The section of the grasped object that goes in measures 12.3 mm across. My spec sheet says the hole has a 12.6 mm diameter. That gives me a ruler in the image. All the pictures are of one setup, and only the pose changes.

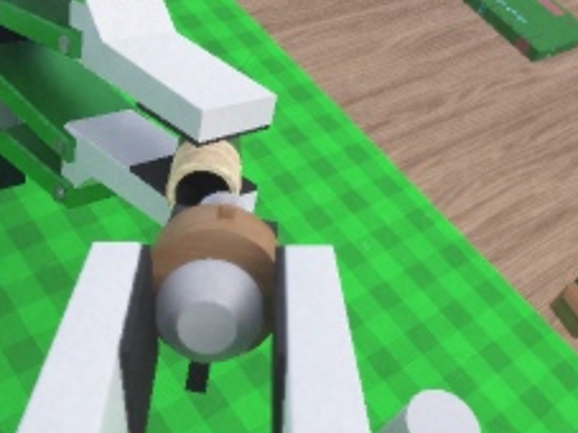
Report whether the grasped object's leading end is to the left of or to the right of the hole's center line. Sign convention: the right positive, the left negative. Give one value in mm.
5.1
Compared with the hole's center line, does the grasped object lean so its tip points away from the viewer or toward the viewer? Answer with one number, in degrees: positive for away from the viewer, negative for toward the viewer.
11
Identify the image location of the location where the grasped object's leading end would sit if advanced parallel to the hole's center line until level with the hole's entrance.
(226, 195)
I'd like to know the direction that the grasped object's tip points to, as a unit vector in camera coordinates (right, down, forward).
[-0.01, -0.32, 0.95]
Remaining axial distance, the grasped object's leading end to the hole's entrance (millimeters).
9.9 mm

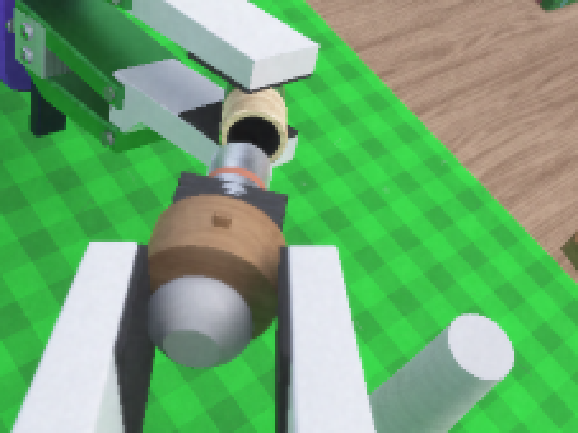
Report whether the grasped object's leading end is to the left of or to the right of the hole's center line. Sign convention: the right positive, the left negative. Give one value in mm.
-2.2
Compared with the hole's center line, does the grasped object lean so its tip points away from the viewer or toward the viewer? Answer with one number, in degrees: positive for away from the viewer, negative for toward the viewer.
-6
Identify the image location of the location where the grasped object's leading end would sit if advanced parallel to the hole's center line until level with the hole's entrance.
(245, 103)
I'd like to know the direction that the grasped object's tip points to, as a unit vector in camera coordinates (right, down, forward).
[0.13, -0.63, 0.76]
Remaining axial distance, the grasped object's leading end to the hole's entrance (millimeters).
27.1 mm

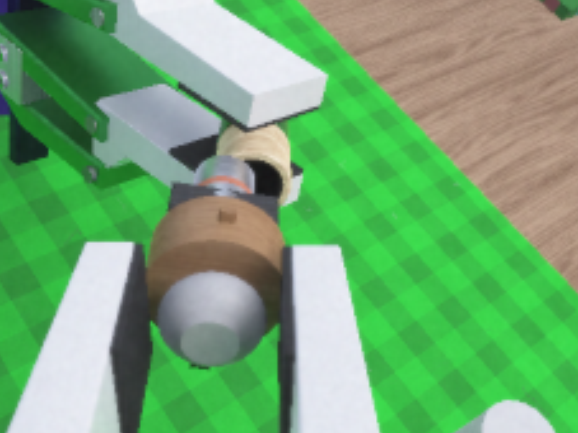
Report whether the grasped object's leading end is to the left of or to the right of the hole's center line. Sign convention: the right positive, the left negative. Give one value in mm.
-5.7
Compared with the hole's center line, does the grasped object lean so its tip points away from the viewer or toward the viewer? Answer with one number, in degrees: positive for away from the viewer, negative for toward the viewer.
0
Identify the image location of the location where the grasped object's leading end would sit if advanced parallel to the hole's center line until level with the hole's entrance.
(225, 175)
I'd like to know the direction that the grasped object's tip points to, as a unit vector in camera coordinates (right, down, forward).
[-0.01, -0.55, 0.83]
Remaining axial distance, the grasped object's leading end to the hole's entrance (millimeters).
1.6 mm

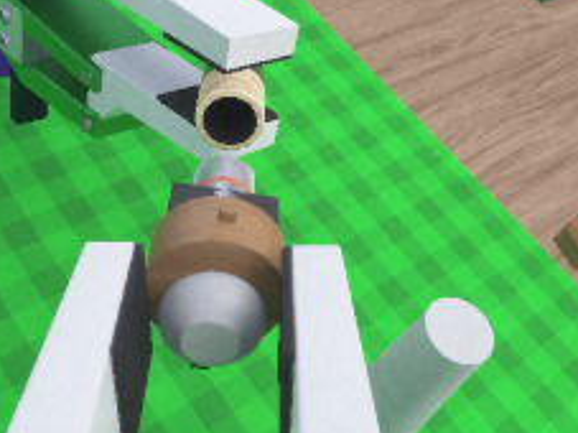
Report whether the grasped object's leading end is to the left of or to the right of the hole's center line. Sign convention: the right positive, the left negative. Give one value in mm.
0.0
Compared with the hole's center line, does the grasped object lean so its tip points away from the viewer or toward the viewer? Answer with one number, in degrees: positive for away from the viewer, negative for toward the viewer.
0
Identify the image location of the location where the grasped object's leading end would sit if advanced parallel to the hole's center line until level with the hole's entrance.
(229, 121)
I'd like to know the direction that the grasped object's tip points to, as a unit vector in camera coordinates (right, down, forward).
[-0.01, -0.55, 0.83]
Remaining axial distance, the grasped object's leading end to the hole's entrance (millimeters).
24.8 mm

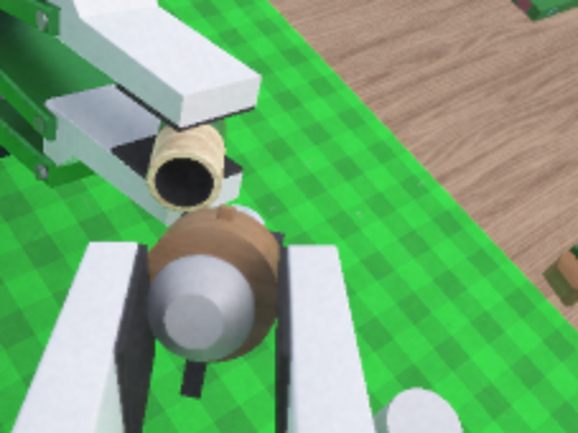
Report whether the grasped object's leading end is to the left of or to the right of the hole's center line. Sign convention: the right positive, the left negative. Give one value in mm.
12.3
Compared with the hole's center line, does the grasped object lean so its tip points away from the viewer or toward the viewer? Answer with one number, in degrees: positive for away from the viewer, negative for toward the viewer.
19
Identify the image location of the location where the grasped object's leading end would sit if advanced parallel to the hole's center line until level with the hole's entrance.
(239, 209)
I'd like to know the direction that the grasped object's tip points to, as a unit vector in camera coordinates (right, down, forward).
[0.09, -0.24, 0.97]
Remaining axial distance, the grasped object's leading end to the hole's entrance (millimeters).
8.5 mm

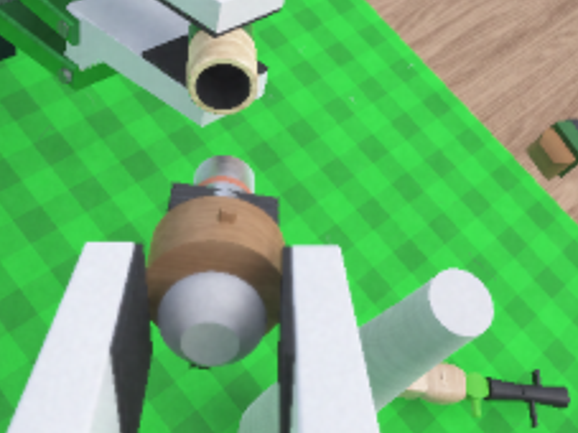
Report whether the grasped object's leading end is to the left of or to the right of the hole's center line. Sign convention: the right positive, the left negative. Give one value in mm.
-0.4
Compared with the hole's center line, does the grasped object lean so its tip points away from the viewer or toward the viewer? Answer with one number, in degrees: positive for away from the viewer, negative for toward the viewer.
9
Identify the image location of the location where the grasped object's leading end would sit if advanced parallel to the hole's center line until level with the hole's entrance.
(221, 101)
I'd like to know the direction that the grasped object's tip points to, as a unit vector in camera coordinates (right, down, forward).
[-0.01, -0.55, 0.83]
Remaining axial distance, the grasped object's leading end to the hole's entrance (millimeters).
26.5 mm

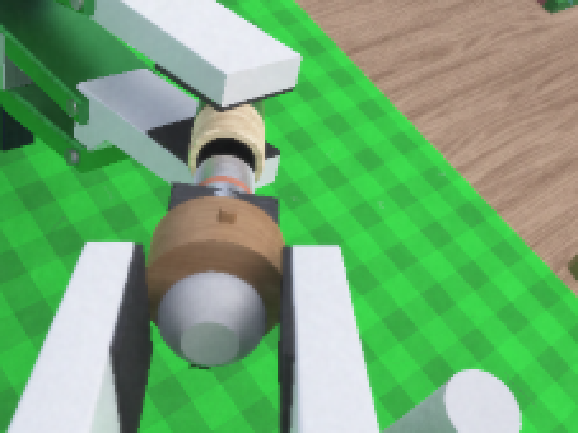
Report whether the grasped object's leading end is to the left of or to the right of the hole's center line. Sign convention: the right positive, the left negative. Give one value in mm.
0.0
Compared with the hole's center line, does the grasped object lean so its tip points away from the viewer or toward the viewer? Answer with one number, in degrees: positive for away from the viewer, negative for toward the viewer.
0
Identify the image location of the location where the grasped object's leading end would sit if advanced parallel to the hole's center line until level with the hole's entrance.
(226, 163)
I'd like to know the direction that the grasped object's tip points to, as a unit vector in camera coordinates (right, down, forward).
[-0.01, -0.55, 0.83]
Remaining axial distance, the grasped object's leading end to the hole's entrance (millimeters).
6.4 mm

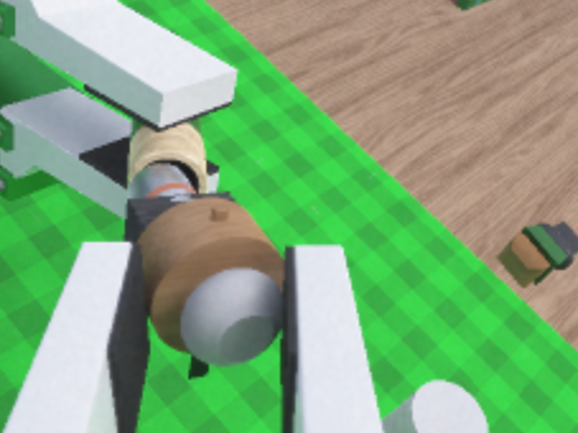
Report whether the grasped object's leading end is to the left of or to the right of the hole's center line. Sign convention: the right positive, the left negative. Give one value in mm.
-2.3
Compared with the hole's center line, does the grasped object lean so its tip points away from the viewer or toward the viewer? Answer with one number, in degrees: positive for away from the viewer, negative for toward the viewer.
2
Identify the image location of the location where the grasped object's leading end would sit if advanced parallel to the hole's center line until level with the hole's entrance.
(156, 184)
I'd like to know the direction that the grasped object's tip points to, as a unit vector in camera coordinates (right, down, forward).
[-0.42, -0.50, 0.76]
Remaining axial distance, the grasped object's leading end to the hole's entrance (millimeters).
1.9 mm
